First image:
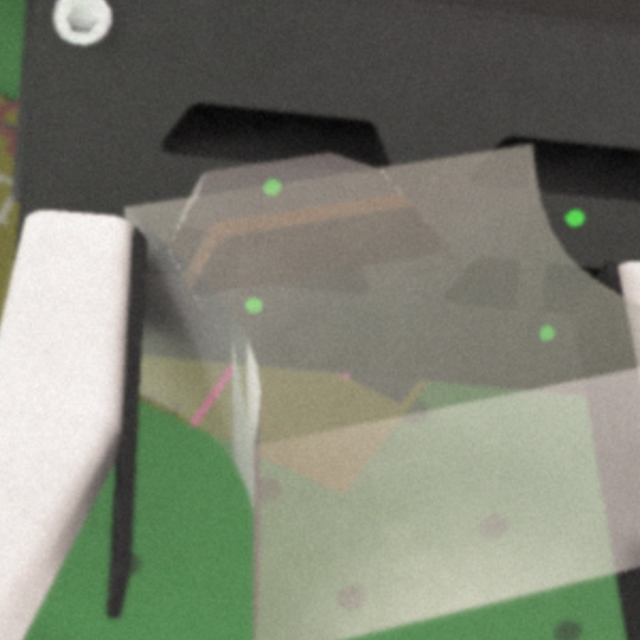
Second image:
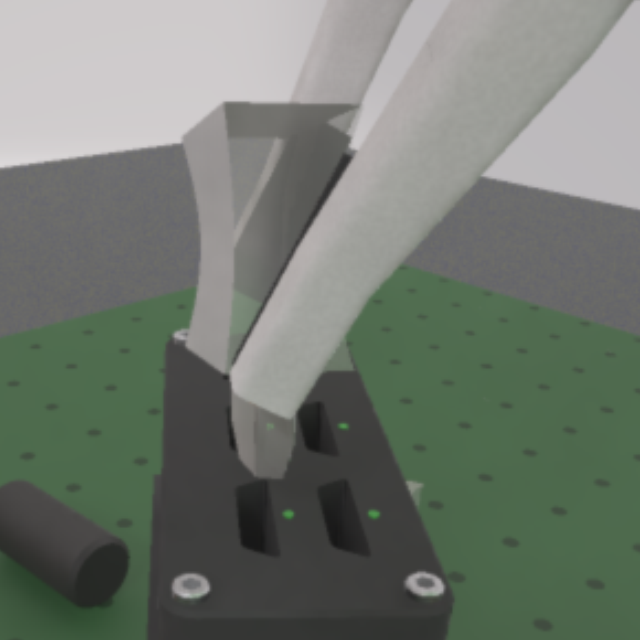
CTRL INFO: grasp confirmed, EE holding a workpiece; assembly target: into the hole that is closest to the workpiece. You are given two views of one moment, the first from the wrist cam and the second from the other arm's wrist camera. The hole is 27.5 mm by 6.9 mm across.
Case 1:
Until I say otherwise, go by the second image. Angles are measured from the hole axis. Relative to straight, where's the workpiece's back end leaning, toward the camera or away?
It's leaning away from the camera.
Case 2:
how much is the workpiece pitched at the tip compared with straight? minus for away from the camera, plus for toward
+15.7°
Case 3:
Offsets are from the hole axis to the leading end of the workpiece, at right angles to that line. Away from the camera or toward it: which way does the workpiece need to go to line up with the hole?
away
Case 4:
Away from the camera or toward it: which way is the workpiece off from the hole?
toward
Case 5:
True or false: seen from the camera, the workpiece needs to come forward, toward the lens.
False
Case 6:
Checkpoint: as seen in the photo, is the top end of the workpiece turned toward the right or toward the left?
left
